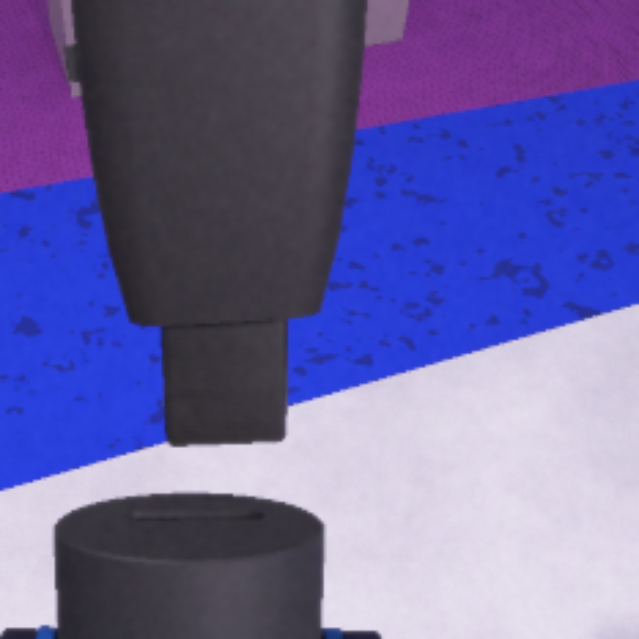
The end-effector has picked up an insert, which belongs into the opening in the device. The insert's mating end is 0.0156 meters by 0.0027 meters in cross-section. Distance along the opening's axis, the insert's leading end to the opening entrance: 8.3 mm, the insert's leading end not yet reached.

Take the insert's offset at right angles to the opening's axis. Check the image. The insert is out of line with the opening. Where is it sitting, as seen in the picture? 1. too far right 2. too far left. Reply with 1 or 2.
1
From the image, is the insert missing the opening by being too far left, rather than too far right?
No
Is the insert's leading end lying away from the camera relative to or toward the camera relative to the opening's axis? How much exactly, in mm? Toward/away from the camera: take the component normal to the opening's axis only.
Away, 6.3 mm
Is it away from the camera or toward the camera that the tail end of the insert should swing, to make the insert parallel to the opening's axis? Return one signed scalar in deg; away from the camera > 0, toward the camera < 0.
9
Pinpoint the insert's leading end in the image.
x=225, y=441
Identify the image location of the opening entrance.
x=194, y=515
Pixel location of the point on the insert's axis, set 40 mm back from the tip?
x=219, y=102
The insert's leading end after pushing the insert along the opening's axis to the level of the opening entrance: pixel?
x=225, y=503
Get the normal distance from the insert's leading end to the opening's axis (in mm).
7.4 mm
